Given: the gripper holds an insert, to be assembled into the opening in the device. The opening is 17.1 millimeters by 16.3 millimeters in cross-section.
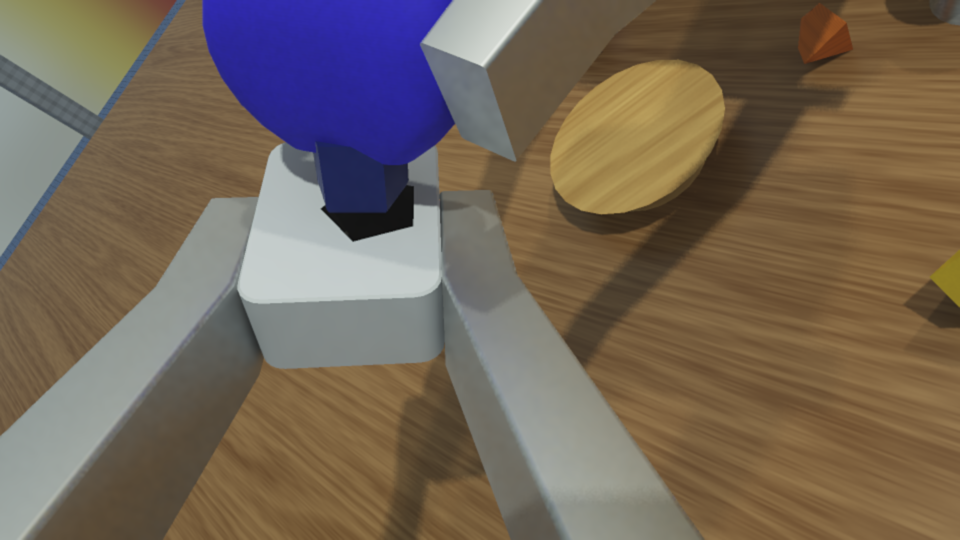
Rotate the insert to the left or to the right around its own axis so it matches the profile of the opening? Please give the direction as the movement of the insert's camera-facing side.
right
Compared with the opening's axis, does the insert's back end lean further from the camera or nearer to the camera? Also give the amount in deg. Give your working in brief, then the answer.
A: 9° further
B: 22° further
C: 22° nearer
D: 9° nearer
If it were straight, the insert would be seen about 50° from end-on
It's seen about 59° from end-on
Its back end leans 59 - 50 = 9° further from the camera, so its tip points nearer to the camera
Final answer: A
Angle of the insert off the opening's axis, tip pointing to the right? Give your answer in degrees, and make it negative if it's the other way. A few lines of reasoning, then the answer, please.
Tip at (361, 191)
30 mm back along its center line: (343, 16)
If it were straight, that would be at (336, 29)
The difference has a component of 8.1 px to the right
At about 7.03 px/mm, that's 8.1 / 7.03 = 1.2 mm
Its back end leans asin(1.2 / 30) = 2° that way, so its tip points to the left
Final answer: -2
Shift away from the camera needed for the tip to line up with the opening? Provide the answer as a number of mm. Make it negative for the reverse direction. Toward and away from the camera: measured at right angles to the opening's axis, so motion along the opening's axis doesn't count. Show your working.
Tip at (361, 191), opening at (372, 207)
Gap along the axis ≈ 1.8 mm
Pushed straight in, it lands at (363, 199)
Its miss has a component of 8.5 px further from the camera
Scale that way ≈ 3.74 px/mm
Offset = 8.5 / 3.74 = 2.3 mm
Final answer: -2.3
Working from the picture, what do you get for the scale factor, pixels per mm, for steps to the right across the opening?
5.8
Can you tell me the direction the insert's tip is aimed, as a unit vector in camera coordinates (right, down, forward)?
[-0.02, 0.78, 0.62]
